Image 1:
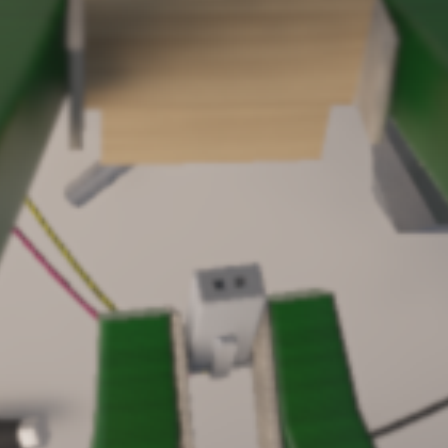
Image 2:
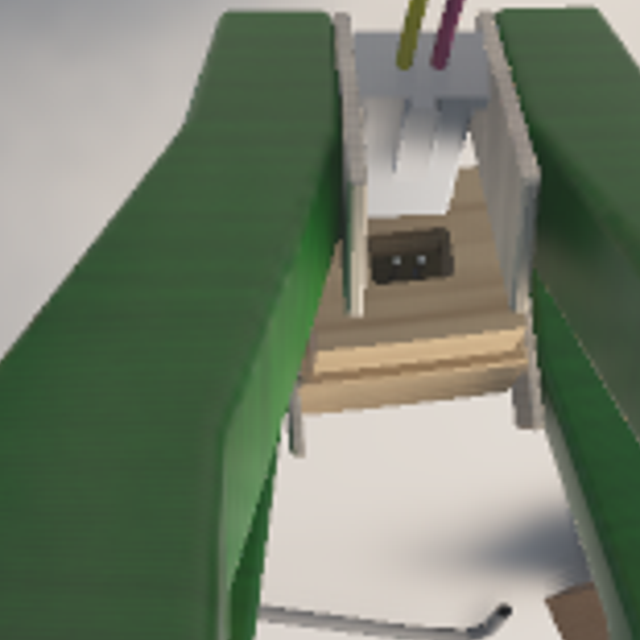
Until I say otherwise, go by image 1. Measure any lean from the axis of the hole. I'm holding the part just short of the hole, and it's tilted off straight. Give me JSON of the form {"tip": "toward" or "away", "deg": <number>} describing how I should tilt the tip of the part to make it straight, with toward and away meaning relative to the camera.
{"tip": "away", "deg": 5.5}

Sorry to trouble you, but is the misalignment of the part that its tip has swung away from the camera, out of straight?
No

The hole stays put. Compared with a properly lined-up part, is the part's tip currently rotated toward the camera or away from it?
The tip is rotated 5.5° toward the camera.

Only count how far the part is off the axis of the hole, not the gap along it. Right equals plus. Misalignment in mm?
5.1 mm

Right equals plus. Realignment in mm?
-5.1 mm

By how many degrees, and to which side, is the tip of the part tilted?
1.6° to the right

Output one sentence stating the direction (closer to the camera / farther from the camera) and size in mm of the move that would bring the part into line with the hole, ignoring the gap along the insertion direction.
Move it 2.7 mm farther from the camera.
